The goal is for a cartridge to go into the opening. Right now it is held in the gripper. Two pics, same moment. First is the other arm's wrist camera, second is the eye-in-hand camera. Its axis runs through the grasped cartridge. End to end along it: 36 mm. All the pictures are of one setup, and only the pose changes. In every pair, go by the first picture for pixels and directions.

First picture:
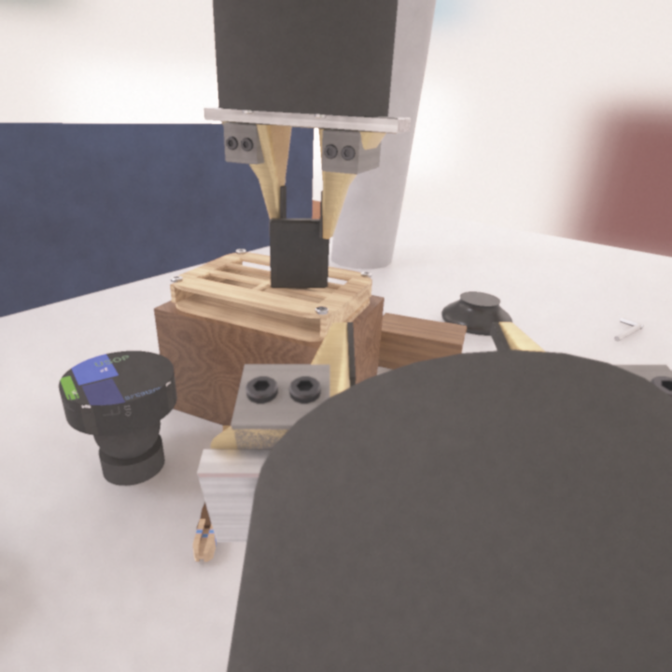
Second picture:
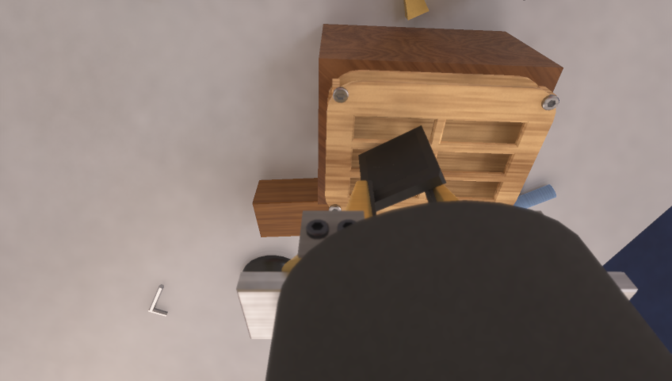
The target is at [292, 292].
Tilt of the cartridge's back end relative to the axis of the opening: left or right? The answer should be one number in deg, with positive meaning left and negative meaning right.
0
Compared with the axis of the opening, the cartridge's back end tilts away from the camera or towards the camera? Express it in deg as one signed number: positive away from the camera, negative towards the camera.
0
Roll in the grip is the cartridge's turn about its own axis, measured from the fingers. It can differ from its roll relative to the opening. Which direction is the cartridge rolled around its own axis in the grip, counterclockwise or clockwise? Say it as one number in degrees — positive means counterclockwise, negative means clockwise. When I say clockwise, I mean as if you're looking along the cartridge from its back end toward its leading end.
30
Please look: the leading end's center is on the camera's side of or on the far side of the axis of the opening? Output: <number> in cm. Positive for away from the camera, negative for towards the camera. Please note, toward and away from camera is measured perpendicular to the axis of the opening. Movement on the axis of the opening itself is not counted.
0.57

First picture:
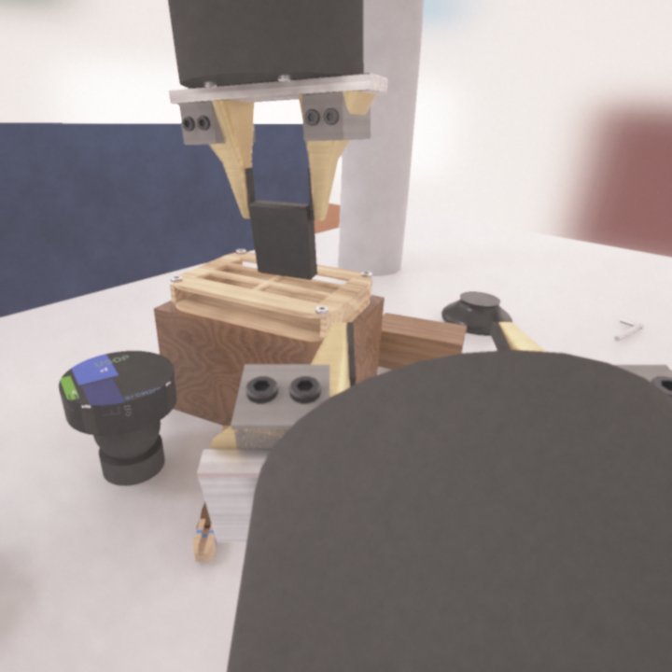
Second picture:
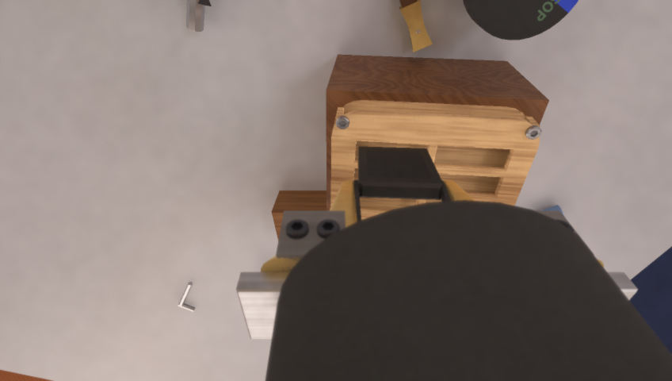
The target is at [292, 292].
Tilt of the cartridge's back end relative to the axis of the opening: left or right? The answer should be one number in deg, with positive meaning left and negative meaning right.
5
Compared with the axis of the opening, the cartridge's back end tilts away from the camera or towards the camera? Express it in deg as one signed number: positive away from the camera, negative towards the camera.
-5
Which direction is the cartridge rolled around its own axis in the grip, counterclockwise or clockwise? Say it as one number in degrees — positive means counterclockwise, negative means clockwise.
-1
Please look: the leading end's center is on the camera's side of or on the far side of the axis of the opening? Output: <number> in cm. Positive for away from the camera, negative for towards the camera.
-0.67

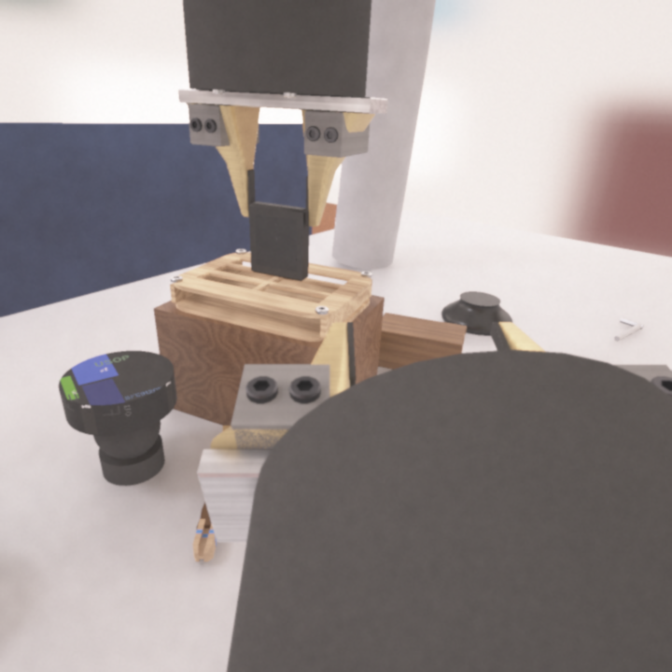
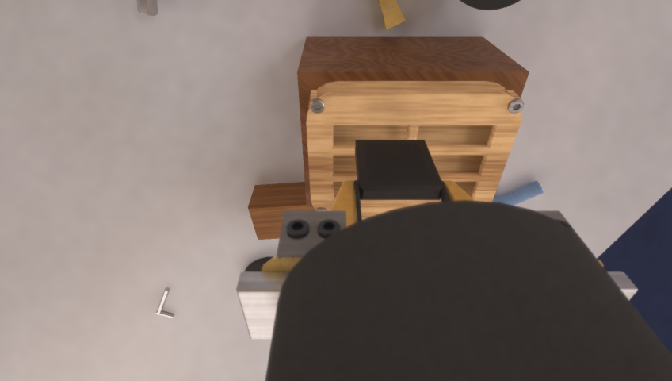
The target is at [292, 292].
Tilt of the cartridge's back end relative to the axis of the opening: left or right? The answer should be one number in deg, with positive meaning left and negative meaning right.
0
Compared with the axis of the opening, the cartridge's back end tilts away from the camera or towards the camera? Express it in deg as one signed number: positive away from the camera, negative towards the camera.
0
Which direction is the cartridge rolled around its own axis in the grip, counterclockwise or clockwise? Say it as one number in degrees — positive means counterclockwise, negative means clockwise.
0
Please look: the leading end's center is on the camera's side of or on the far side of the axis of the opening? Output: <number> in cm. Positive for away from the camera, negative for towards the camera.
0.33
